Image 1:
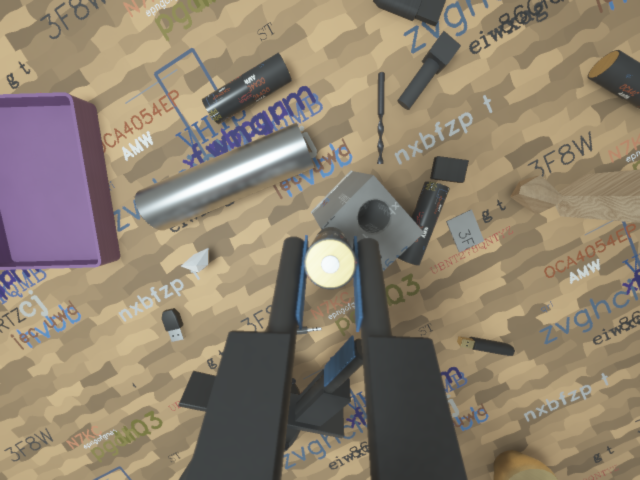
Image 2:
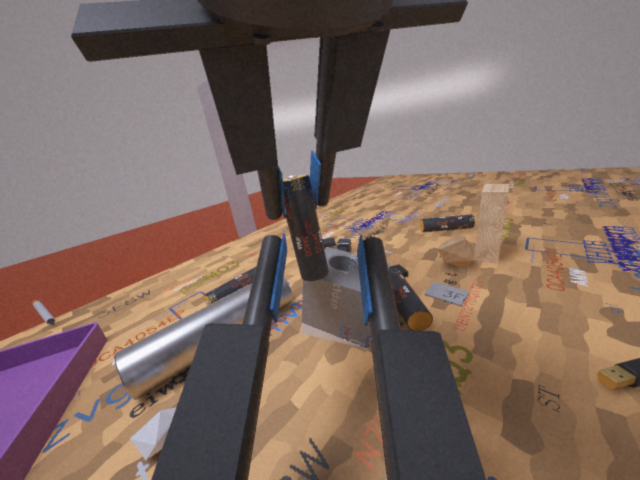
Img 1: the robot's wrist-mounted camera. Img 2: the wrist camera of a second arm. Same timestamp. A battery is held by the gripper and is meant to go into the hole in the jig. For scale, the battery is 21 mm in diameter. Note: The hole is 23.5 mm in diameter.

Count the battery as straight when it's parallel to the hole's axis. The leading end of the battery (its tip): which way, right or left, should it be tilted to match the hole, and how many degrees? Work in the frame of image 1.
Left, 11°
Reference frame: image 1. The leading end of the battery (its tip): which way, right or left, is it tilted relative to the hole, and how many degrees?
Right, 11°
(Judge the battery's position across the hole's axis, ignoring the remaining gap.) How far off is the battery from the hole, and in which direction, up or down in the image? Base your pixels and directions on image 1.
15.4 mm down
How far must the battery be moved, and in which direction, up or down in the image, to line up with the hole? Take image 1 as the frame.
15.4 mm up
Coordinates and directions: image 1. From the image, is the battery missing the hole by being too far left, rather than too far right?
Yes
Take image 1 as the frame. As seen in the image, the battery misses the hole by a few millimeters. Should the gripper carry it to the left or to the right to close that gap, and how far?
To the right, 31.2 mm
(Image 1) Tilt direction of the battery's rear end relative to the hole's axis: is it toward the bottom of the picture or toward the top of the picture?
up
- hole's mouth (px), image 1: [374, 216]
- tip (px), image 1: [330, 242]
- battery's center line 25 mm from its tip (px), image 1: [330, 247]
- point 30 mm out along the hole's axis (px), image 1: [393, 228]
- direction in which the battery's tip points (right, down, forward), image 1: [0.04, -0.11, 0.99]
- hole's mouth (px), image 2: [343, 261]
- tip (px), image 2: [314, 274]
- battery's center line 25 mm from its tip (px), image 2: [307, 242]
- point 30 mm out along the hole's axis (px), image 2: [346, 229]
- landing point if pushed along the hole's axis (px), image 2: [314, 279]
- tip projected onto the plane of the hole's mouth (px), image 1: [329, 240]
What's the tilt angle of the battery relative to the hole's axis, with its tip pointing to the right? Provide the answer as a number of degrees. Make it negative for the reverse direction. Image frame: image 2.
15
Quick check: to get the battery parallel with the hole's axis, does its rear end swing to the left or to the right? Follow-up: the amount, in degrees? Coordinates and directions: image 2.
15 degrees right
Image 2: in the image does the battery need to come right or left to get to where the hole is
right
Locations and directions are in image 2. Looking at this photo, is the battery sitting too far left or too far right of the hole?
It's sitting too far left.
